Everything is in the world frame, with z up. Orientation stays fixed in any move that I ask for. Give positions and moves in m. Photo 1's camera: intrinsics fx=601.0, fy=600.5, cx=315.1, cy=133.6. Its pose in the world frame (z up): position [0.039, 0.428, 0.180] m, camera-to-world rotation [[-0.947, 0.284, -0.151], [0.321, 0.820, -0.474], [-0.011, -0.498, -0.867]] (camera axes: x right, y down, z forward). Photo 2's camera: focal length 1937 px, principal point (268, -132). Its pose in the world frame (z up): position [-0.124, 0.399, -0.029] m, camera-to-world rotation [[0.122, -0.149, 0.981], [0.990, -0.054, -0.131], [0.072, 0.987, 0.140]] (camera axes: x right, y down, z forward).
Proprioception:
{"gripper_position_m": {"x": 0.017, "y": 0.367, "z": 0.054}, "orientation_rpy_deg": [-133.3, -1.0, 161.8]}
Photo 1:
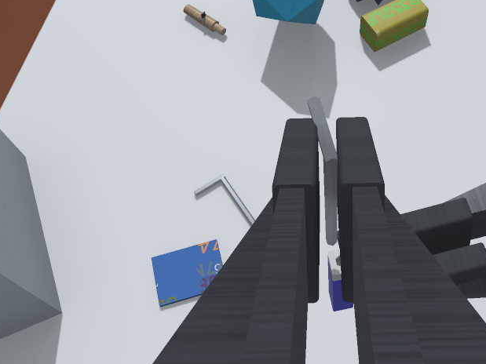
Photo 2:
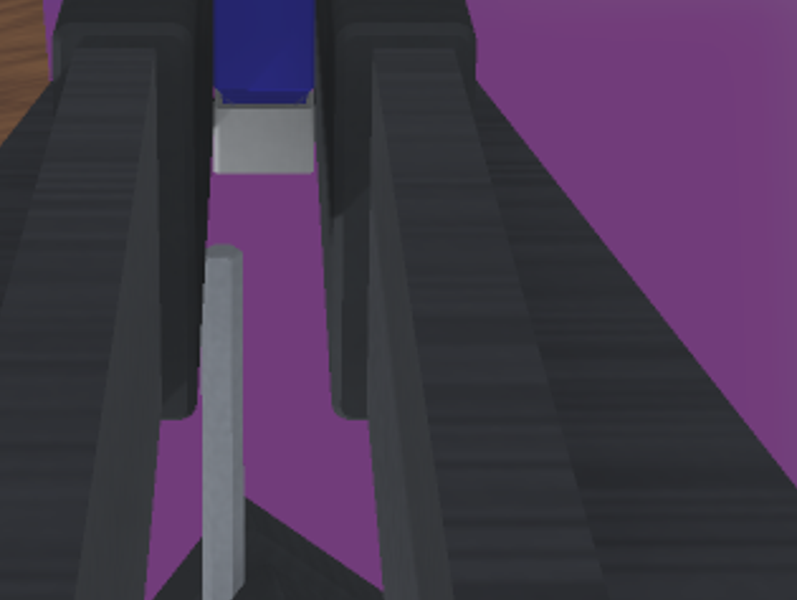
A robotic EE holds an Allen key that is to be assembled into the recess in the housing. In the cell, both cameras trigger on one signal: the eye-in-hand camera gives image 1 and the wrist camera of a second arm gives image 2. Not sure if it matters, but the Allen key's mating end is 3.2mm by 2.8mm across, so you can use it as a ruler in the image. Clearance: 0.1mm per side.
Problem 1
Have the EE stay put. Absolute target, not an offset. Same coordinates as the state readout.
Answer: {"x": 0.017, "y": 0.367, "z": 0.054}
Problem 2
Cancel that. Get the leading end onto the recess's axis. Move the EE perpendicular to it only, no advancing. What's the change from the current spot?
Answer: {"x": -0.002, "y": 0.003, "z": 0.000}
